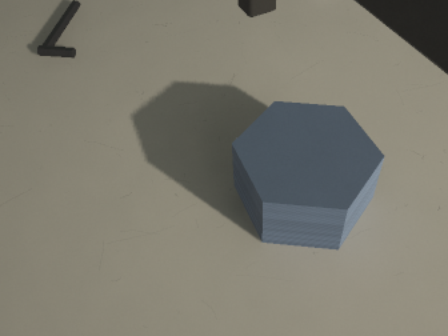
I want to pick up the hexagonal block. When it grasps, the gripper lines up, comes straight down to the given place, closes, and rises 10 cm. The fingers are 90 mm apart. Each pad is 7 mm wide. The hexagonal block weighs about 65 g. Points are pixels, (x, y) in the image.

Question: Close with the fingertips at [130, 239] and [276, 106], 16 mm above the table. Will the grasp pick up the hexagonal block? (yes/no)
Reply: no
